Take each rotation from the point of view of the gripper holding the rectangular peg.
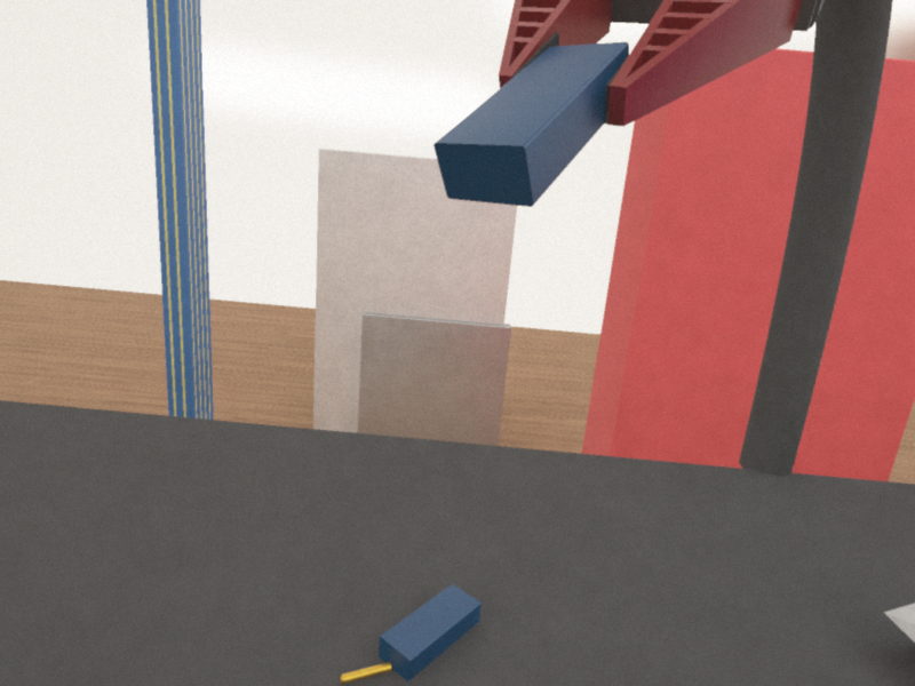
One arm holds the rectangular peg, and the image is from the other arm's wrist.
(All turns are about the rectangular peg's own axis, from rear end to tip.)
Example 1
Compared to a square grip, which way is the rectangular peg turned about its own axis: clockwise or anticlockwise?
Clockwise
